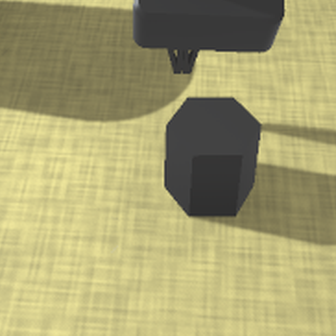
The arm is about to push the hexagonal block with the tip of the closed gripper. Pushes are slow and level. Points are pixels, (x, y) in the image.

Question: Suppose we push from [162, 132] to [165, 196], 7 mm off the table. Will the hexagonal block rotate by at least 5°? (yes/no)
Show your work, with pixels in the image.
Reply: In the image, it goes mostly down.
The center of mass is at [211, 156]. Projected to the push's height, it's at [209, 173].
The push's line passes left of the center of mass.
Pushing down, left of the center of mass, turns it counterclockwise.
Answer: yes
